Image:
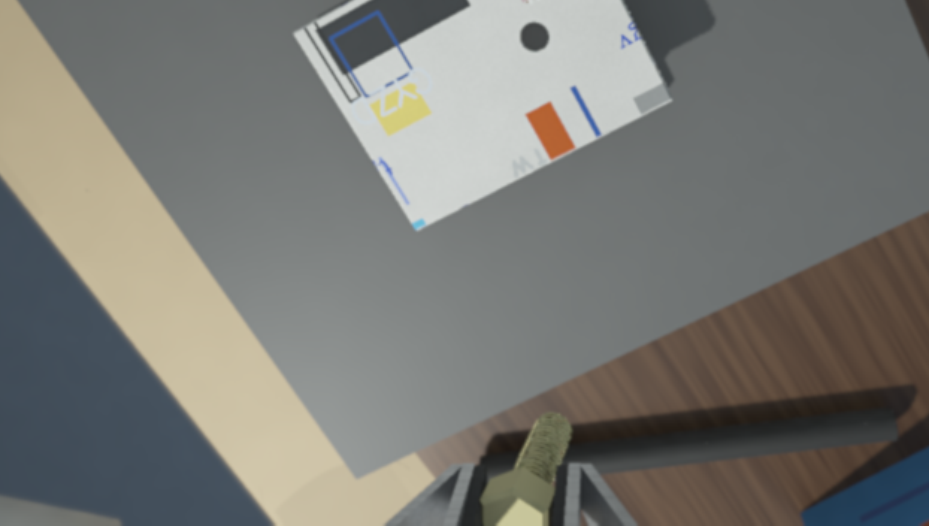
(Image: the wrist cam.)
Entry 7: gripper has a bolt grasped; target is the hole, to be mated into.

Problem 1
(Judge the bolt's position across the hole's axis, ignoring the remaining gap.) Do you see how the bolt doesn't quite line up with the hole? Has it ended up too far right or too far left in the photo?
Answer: It's ended up too far right.
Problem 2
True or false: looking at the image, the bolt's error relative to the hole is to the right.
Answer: True
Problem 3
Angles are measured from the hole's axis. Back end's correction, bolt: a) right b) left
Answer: a
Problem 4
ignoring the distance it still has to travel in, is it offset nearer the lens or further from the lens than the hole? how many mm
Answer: further from the lens, 50 mm
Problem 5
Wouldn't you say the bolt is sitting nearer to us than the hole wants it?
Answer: No
